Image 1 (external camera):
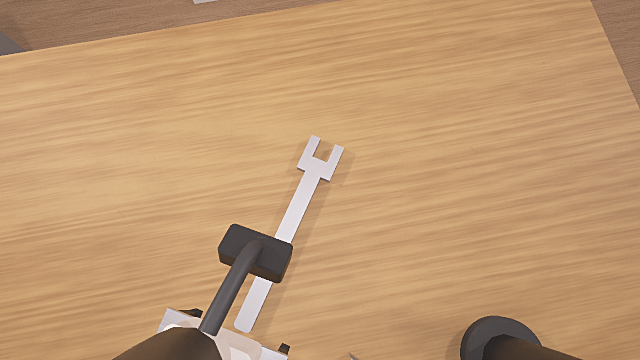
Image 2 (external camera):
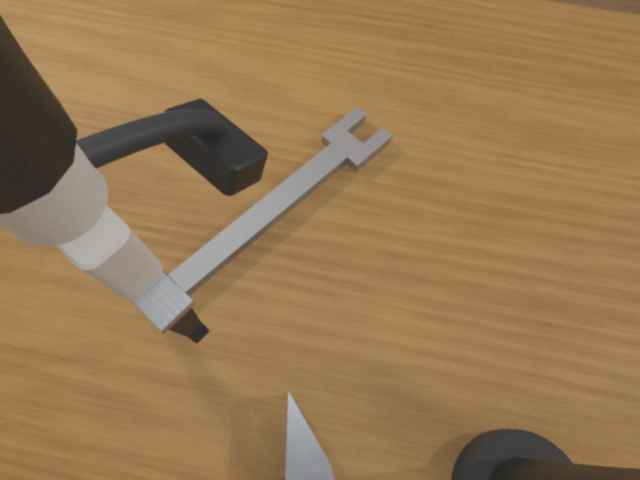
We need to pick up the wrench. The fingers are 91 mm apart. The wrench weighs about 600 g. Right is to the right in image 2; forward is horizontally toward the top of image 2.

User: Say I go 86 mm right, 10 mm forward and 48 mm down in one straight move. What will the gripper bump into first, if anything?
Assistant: The wrench
